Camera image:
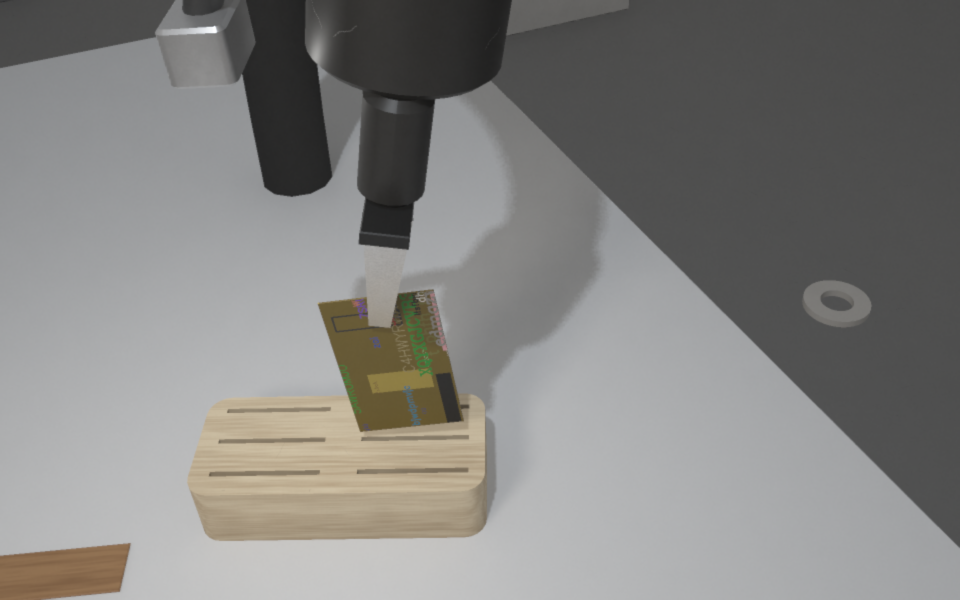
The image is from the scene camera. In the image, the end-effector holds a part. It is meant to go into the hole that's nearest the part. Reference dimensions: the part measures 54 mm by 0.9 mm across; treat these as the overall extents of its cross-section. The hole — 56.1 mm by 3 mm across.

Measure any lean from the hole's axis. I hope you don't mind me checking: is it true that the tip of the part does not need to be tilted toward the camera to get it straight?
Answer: Yes
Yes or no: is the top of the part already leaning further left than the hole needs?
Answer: yes
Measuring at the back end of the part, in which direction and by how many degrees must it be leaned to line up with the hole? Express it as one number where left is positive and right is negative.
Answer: -6.5°
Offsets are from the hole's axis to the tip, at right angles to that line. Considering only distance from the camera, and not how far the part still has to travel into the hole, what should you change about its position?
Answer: Move it farther from the camera
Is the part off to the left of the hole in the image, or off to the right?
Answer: It's off to the left.
